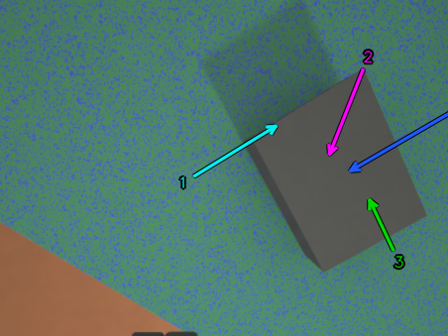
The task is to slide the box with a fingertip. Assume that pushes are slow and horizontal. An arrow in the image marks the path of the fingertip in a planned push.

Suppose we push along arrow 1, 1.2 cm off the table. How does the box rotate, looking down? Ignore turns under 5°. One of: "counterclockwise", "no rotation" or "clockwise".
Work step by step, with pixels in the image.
The push goes from (194, 176) to (275, 126).
In the image, it goes mostly right.
The center of mass is at (329, 176). Projected to the push's height, it's at (324, 175).
The push's line passes above the center of mass.
Pushing right, above the center of mass, turns it clockwise.
Answer: clockwise
